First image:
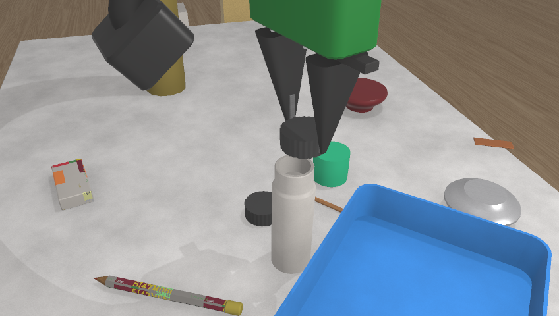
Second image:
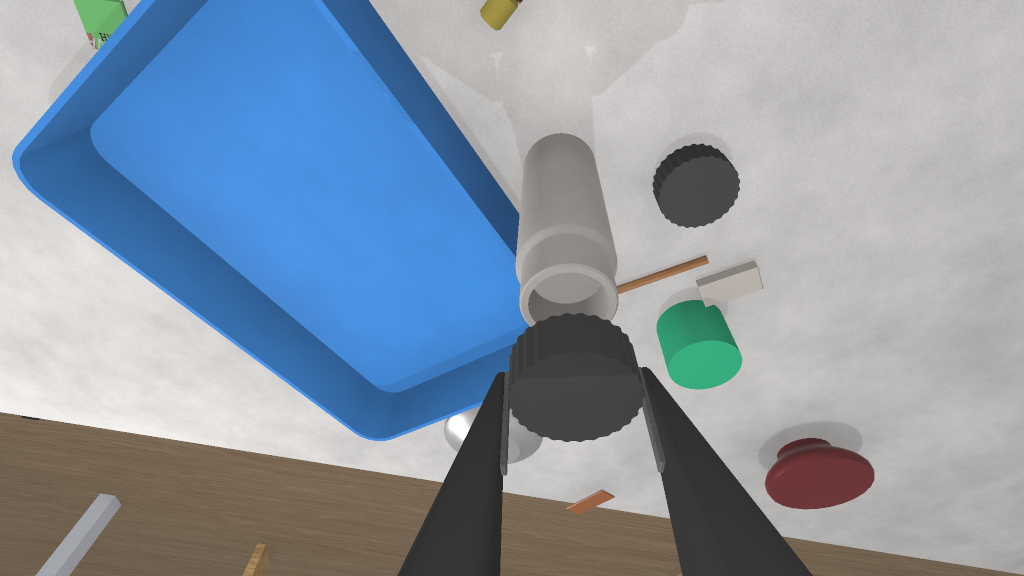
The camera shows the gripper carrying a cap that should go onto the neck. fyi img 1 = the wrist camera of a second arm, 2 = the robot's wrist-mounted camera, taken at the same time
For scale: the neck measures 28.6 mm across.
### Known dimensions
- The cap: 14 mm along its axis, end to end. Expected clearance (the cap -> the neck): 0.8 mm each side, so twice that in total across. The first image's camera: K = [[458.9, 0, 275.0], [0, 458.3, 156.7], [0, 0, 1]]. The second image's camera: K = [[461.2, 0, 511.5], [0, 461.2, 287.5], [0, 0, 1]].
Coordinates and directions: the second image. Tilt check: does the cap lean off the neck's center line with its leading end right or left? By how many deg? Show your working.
Leading end at [571, 360]
10 mm back along its center line: [574, 388]
If it were straight, that would be at [573, 389]
The difference has a component of 1.1 px right
At about 3.92 px/mm, that's 1.1 / 3.92 = 0.3 mm
Its back end leans asin(0.3 / 10) = 2° that way, so its leading end points left
Answer: Left, 2°
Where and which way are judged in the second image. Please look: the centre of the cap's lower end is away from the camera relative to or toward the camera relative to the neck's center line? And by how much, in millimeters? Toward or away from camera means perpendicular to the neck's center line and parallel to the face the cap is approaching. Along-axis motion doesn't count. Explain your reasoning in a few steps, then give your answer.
The second image: leading end at [571, 360], neck at [568, 305]
The first image: leading end at [304, 145], neck at [294, 165]
Let g be the gap along the axis, d the offset away from the second image's camera, and s the offset to the right in the second image
s ≈ -0.2 mm
In the second image it looks 15.1 mm out along the axis: 0.64 g + 0.77 d = 15.1
In the first image it looks 6.1 mm across the axis (right is positive): 0.78 d - 0.62 s = 6.1
Solving: g = 14.4 mm, d = 7.7 mm
Answer: Away, 7.7 mm
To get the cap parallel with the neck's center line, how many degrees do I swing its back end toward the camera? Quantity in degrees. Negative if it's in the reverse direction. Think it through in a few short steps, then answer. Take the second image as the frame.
If it were straight, the cap would be seen about 47° from end-on
It's seen about 45° from end-on
Its back end leans 47 - 45 = 2° toward the camera, so its leading end points away from the camera
Answer: -2
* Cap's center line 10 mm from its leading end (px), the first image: [304, 133]
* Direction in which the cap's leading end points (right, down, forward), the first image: [0.02, 0.82, 0.57]
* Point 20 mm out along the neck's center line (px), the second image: [572, 355]
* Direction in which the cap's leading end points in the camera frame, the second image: [0.03, -0.59, 0.81]
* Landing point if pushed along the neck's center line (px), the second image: [569, 324]
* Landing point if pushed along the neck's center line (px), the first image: [303, 161]
